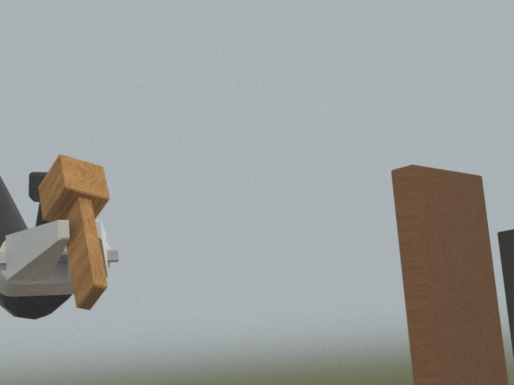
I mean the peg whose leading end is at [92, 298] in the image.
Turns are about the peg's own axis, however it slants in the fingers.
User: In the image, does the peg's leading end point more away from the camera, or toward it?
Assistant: toward
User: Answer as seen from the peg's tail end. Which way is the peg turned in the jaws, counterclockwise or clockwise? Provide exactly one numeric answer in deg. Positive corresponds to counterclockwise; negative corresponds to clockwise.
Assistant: 19.5
